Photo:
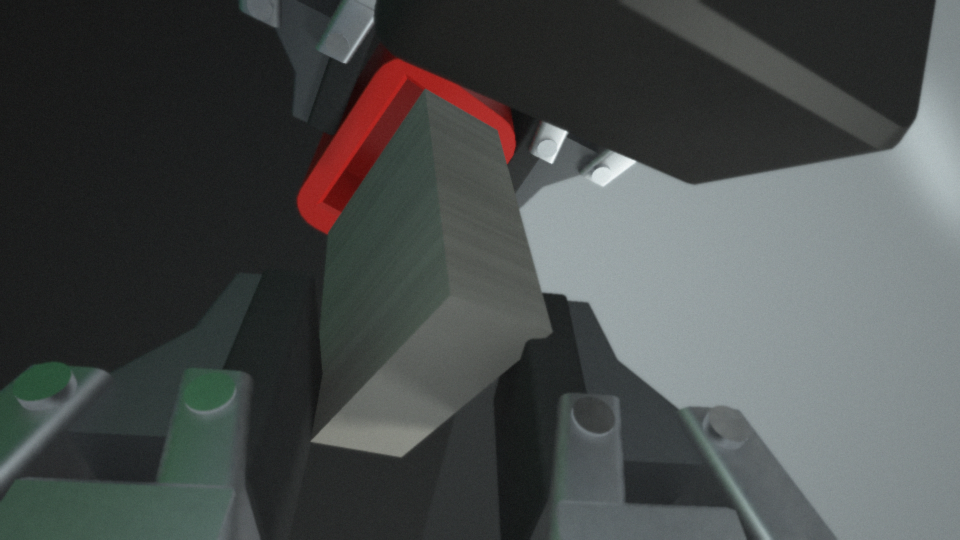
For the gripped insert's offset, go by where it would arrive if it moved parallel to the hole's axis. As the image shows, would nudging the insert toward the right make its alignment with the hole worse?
Yes
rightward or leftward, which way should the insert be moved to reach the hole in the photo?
leftward
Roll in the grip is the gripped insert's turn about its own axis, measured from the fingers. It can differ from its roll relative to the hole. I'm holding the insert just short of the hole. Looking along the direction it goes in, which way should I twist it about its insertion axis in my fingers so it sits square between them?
Counterclockwise
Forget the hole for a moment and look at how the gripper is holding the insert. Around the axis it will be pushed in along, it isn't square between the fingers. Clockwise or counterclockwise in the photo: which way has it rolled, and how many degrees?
clockwise, 28 degrees
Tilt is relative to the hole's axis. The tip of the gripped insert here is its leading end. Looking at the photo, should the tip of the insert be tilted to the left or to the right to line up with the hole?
To the right.
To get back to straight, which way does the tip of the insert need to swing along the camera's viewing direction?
Away from the camera
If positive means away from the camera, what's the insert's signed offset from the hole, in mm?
-11 mm
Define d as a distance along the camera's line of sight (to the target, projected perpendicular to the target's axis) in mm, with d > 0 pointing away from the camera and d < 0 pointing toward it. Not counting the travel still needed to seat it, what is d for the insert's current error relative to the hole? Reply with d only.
-11
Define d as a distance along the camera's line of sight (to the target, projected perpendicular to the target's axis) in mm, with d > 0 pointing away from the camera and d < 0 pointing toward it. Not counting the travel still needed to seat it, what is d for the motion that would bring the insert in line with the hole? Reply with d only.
11
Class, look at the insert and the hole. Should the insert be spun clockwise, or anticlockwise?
clockwise
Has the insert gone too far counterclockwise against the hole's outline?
Yes
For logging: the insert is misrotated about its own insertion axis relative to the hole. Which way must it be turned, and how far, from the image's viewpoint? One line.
clockwise 2 degrees
